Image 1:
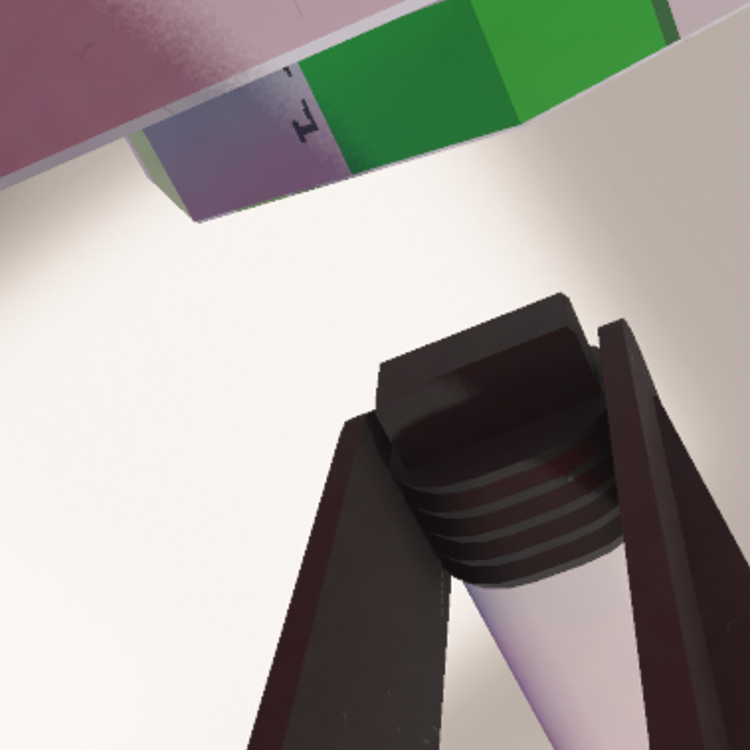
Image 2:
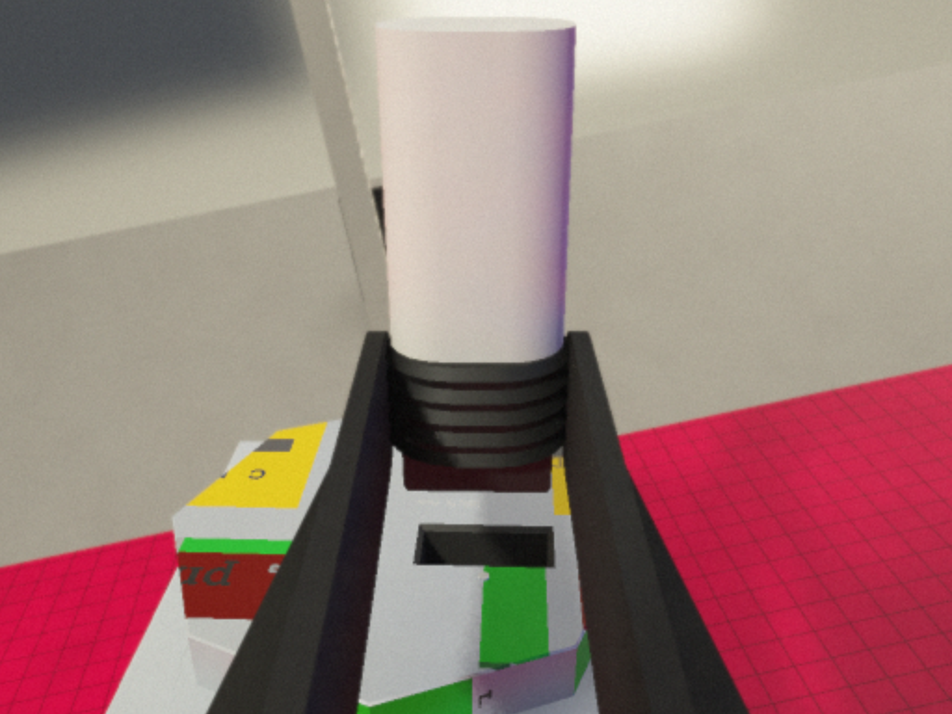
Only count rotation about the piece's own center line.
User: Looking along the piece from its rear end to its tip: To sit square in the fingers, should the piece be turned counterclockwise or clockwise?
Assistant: Counterclockwise
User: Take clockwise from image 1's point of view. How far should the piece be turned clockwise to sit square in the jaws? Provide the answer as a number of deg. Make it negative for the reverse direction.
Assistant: 2
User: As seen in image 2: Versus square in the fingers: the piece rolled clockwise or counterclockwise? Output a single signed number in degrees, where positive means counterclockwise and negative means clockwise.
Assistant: -2
